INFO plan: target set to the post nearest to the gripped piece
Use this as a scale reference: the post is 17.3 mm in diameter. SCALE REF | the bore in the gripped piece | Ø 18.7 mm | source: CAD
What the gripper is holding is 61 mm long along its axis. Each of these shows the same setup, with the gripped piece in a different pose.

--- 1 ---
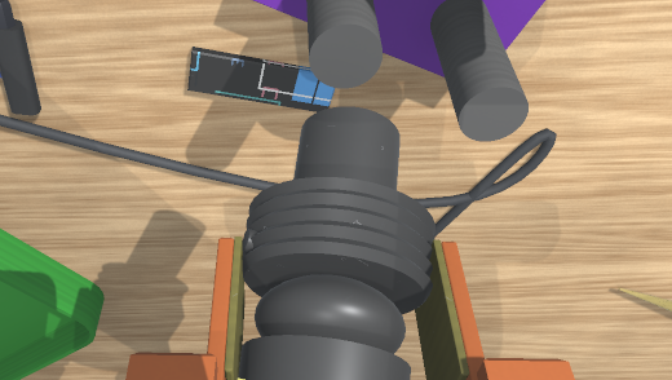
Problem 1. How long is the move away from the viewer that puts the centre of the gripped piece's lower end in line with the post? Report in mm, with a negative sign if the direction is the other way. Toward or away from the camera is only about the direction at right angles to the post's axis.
-7
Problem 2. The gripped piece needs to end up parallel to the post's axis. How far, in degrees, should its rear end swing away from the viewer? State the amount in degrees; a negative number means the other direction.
-14
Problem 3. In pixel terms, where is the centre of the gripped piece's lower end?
(350, 136)
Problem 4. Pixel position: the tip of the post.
(345, 57)
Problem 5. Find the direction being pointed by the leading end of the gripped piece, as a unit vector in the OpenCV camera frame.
[0.14, -0.89, 0.43]

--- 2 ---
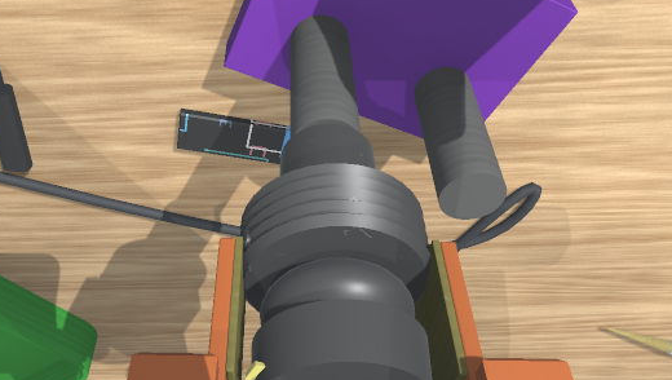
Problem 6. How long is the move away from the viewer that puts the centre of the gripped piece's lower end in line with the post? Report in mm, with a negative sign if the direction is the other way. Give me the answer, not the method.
0
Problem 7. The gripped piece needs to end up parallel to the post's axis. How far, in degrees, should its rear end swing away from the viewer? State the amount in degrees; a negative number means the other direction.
0
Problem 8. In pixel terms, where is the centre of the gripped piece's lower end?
(326, 159)
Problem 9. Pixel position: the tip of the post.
(326, 147)
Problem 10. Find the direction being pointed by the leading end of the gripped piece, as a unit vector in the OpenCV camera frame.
[0.01, -0.75, 0.66]

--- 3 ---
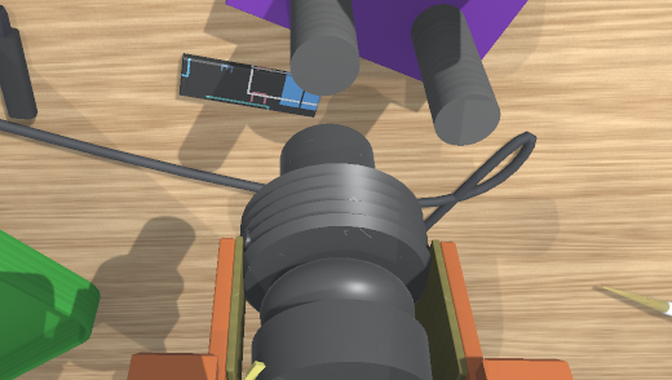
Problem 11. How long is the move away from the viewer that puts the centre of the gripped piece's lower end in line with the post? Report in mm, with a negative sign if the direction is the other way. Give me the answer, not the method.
-10
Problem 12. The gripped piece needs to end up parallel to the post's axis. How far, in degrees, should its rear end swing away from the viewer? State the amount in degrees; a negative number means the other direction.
0
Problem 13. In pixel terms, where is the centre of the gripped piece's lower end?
(326, 159)
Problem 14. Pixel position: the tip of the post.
(325, 67)
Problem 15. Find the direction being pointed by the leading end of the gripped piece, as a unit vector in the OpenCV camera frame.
[0.01, -0.75, 0.66]

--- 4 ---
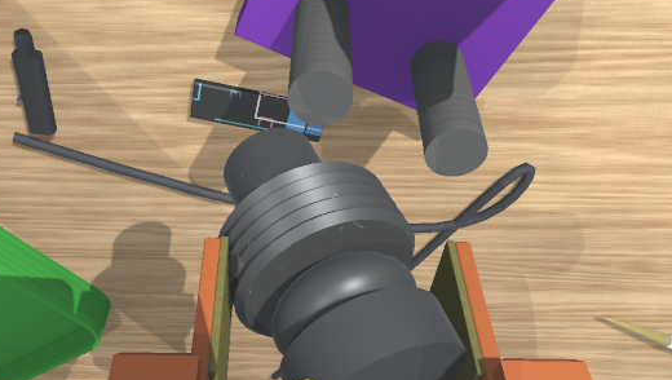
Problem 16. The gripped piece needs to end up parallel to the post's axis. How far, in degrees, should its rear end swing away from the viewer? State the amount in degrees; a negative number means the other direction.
-1
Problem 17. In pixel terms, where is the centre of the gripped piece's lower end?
(268, 165)
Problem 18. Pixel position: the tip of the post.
(320, 99)
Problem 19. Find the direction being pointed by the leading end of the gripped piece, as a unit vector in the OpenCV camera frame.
[-0.34, -0.70, 0.62]
